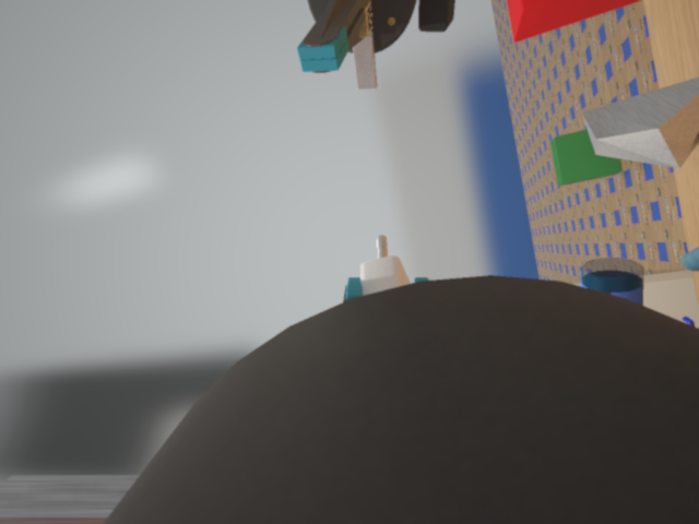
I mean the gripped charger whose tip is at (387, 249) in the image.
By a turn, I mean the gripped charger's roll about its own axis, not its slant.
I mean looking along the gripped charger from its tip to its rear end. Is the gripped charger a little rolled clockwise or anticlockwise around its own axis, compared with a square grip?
clockwise

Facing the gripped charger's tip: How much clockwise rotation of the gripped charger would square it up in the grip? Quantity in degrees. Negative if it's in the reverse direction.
-20

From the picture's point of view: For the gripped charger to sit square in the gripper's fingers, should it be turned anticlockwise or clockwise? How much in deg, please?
20 degrees clockwise
